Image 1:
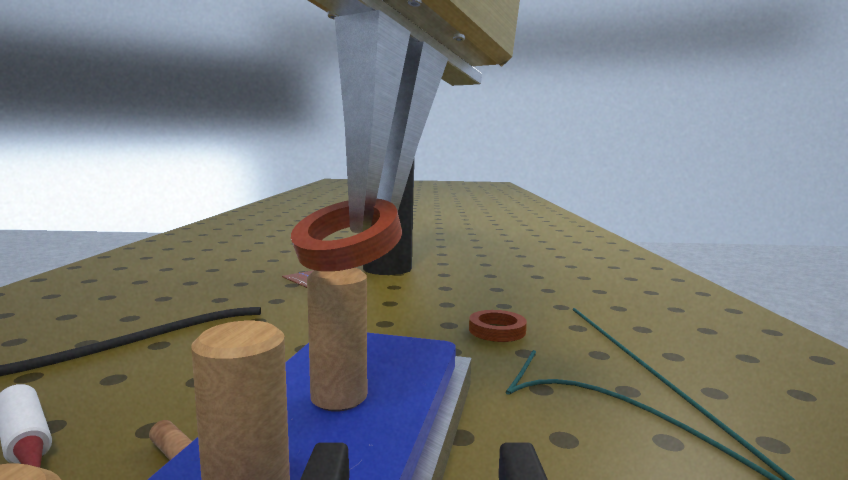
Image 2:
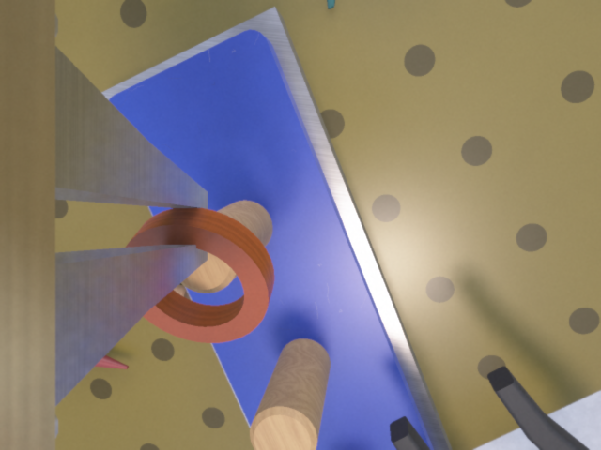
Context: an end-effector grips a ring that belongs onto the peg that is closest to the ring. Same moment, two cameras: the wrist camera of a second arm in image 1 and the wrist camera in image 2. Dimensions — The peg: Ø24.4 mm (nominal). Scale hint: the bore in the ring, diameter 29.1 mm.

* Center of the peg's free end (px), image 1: (337, 272)
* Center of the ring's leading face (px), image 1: (350, 242)
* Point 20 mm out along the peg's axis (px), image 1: (336, 224)
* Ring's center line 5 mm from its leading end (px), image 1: (347, 231)
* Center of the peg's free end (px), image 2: (200, 260)
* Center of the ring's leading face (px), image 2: (204, 268)
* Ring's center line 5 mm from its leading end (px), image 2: (198, 279)
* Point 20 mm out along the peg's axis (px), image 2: (174, 279)
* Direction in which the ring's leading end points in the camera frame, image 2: [0.12, -0.54, 0.84]
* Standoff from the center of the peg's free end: 13.1 mm
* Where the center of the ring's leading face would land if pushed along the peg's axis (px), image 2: (218, 256)
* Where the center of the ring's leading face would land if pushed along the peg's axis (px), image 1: (350, 273)
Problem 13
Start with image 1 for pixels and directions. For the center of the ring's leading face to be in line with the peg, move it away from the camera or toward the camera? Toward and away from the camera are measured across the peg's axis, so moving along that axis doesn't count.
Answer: Away
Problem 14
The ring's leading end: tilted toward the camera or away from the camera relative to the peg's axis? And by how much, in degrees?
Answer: Away, 16 degrees
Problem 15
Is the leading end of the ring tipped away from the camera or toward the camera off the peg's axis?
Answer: Away
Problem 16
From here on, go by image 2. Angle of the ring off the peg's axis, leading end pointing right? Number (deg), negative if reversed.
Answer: 0
